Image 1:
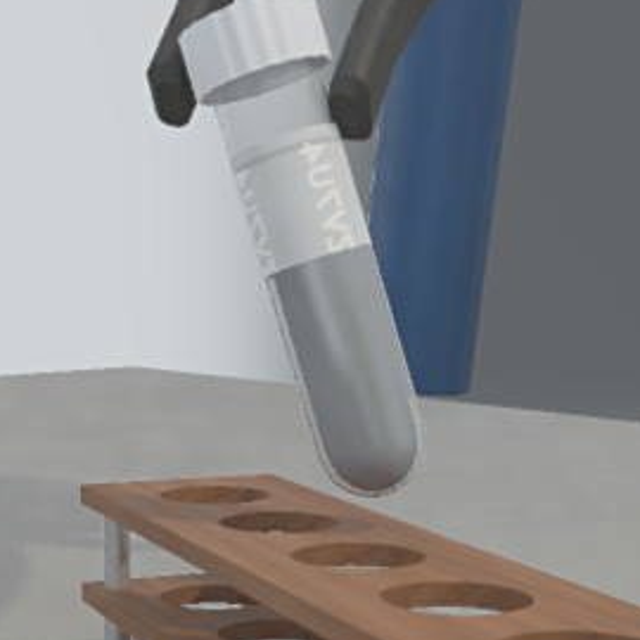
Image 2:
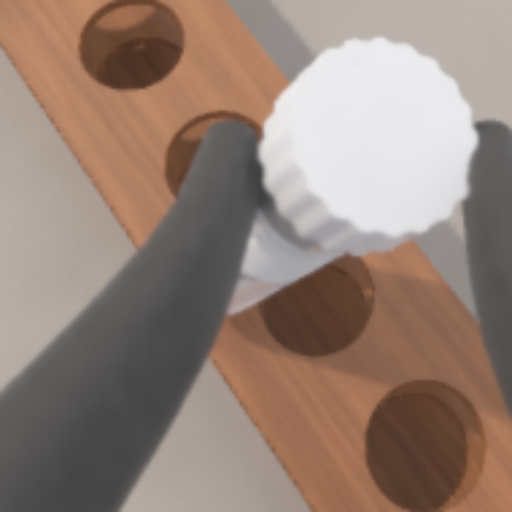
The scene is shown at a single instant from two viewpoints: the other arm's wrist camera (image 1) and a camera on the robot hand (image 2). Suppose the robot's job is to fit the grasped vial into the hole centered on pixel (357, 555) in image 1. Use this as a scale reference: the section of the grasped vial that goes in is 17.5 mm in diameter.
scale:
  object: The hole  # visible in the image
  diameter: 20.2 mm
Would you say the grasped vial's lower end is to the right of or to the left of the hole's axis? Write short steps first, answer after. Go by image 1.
Tip at (386, 494), hole at (357, 555)
Gap along the axis ≈ 6.1 mm
Pushed straight in, it lands at (385, 531)
Its miss has a component of 27.1 px to the right
Scale that way ≈ 6.5 px/mm
Offset = 27.1 / 6.5 = 4.2 mm
Answer: right
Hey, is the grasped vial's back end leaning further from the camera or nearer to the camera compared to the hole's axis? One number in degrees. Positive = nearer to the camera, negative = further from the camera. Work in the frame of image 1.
-5
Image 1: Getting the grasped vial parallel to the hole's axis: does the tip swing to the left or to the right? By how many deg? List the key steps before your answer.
Tip at (386, 494)
50 mm back along its center line: (296, 190)
If it were straight, that would be at (395, 172)
The difference has a component of 98.4 px to the left
At about 6.47 px/mm, that's 98.4 / 6.47 = 15.2 mm
Its back end leans asin(15.2 / 50) = 18° that way, so its tip points to the right
Answer: left, 18 degrees
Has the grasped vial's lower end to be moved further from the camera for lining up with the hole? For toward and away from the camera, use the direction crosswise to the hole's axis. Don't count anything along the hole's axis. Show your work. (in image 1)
Image 1: tip at (386, 494), hole at (357, 555)
Image 2: tip at (208, 268), hole at (219, 162)
Let g be the gap along the axis, d the offset away from image 1's camera, and s the offset to the right in image 1
s ≈ 4.2 mm
In image 1 it looks 9.9 mm out along the axis: 0.98 g + 0.19 d = 9.9
In image 2 it looks -16.9 mm out along the axis: 0.32 g - 0.95 d + 0.06 s = -16.9
Solving: g = 6.2 mm, d = 20.1 mm
Answer: no
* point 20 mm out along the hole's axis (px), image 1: (360, 422)
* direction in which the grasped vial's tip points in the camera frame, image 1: [0.29, 0.95, 0.08]
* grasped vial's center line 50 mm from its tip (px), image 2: (302, 196)
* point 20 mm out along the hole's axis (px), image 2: (211, 124)
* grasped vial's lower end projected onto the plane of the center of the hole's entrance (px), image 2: (211, 276)
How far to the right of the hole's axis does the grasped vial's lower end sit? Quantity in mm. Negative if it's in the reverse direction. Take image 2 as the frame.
-6.6
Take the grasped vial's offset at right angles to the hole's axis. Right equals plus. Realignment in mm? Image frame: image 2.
6.6 mm
